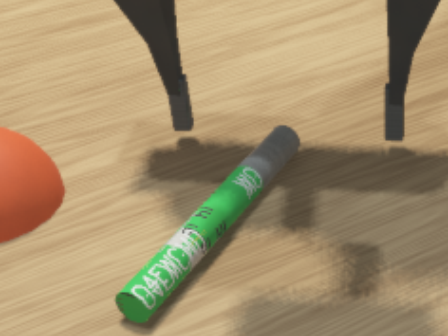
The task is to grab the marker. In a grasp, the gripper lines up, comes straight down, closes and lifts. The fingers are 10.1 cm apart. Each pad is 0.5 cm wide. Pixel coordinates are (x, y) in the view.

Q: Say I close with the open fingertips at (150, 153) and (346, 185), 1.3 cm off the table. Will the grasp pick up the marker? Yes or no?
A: No
